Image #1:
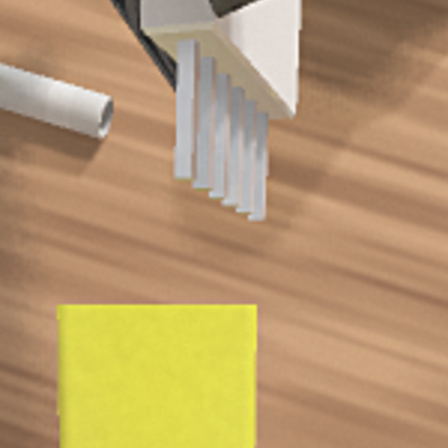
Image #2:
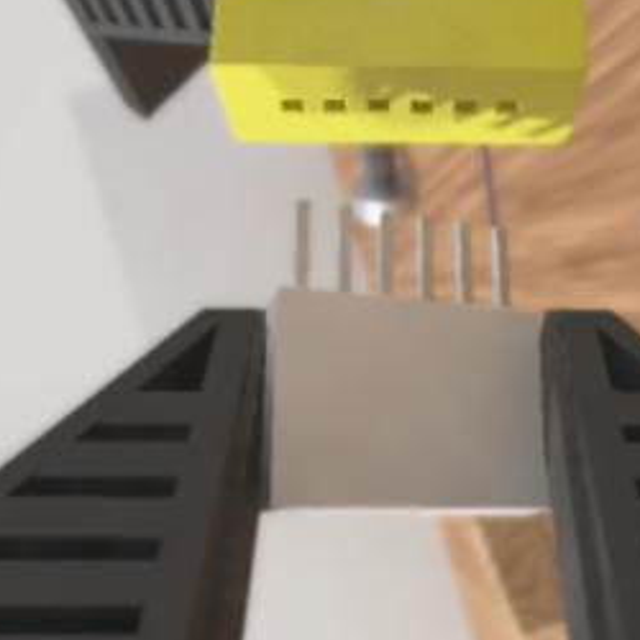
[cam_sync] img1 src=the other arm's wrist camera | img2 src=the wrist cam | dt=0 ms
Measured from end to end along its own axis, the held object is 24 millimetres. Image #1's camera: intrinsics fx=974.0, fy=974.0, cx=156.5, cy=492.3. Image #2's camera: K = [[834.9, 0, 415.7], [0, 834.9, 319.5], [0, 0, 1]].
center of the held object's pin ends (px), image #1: (225, 202)
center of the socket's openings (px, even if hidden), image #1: (157, 311)
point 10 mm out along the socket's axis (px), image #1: (157, 162)
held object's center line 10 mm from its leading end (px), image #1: (230, 49)
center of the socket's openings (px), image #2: (400, 107)
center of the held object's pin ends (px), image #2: (405, 215)
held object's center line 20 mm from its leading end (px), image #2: (408, 455)
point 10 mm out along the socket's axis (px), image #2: (399, 220)
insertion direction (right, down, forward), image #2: [0.00, -0.95, 0.30]
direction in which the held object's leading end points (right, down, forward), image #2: [-0.02, -0.96, 0.28]
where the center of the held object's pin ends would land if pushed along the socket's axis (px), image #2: (405, 137)
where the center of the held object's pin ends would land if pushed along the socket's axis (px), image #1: (224, 311)
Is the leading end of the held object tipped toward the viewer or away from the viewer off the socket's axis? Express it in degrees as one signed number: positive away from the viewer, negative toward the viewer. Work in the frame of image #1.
-1.1
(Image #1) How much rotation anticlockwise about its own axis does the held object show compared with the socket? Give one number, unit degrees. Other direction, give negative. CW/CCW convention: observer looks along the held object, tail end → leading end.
-20.0
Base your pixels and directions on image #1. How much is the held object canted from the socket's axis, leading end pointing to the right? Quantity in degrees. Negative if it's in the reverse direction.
-1.3
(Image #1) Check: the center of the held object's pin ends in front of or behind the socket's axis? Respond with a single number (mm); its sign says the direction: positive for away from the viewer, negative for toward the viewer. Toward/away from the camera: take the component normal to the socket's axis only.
0.6
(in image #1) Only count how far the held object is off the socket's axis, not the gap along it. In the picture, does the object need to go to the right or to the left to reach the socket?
It needs to go to the left.
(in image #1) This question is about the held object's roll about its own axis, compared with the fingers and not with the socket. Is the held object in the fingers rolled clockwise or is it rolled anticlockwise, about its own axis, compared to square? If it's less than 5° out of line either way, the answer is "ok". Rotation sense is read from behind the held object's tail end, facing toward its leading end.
clockwise
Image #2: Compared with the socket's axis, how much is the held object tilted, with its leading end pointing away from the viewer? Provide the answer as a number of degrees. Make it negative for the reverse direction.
-1.3
